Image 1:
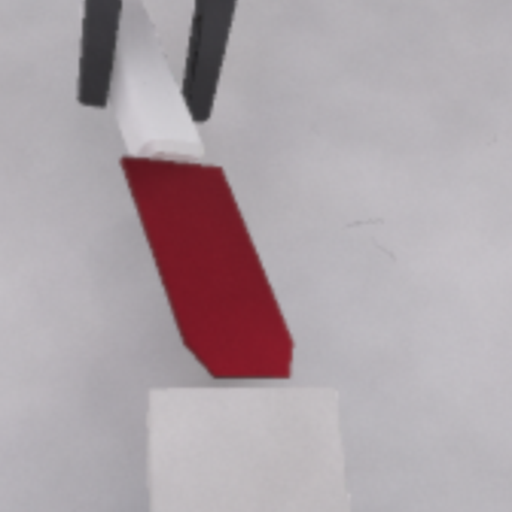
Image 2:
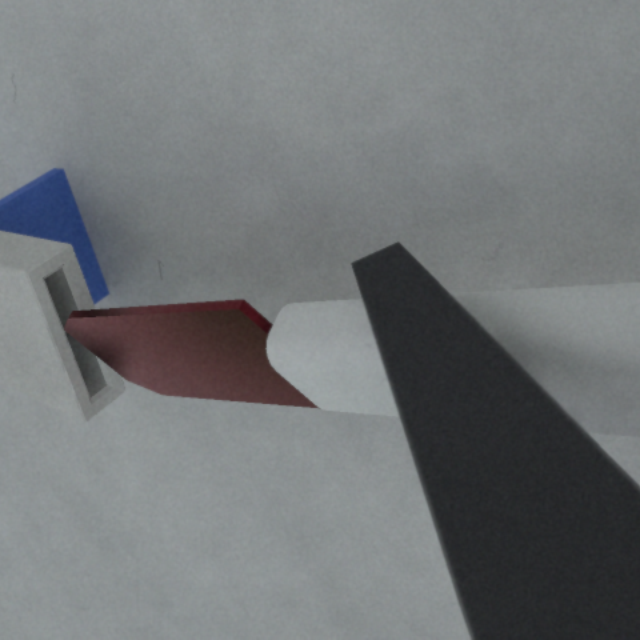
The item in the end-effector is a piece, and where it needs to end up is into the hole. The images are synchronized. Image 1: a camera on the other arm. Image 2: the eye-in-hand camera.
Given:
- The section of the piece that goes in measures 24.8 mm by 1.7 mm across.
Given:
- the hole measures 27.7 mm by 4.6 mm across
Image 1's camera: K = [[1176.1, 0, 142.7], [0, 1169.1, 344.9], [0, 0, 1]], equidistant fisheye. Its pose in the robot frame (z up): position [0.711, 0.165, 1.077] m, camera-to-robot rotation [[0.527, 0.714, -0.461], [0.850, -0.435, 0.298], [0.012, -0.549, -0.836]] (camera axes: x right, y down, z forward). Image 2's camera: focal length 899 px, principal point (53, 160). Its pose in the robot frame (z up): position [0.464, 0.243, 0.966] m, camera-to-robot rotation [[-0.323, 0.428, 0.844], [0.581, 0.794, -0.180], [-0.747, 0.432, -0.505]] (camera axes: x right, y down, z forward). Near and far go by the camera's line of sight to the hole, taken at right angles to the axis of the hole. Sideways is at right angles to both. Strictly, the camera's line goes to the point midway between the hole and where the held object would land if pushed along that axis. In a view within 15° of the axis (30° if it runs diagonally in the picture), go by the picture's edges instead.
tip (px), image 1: (252, 377)
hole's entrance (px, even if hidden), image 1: (240, 402)
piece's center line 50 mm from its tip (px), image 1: (179, 184)
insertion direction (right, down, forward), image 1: [0.02, 0.84, -0.55]
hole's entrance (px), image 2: (78, 334)
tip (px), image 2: (96, 353)
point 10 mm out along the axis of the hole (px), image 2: (110, 344)
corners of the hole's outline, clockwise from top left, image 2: (46, 279), (64, 267), (109, 386), (93, 399)
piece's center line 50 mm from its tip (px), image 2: (271, 356)
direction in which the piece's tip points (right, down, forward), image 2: [-0.47, 0.18, 0.87]
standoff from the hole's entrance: 5 mm
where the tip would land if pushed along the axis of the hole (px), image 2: (80, 348)
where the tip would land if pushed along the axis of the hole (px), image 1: (254, 400)

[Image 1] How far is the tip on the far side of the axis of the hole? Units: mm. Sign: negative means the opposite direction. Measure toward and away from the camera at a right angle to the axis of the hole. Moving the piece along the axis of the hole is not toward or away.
0

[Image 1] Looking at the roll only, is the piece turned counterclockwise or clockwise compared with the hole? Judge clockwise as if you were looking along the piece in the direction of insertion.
counterclockwise

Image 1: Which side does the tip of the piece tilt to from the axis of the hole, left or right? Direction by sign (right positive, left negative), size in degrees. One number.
14

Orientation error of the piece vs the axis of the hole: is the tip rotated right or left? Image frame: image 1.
right

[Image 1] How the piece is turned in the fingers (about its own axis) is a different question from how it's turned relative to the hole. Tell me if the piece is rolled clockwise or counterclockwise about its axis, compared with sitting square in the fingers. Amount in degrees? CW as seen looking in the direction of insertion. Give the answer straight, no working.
counterclockwise, 10 degrees

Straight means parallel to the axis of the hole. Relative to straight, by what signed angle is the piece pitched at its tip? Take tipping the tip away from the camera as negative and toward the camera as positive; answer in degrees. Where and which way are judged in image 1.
-2°

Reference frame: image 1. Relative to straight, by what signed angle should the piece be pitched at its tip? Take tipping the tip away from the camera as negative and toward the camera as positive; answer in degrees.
+2°
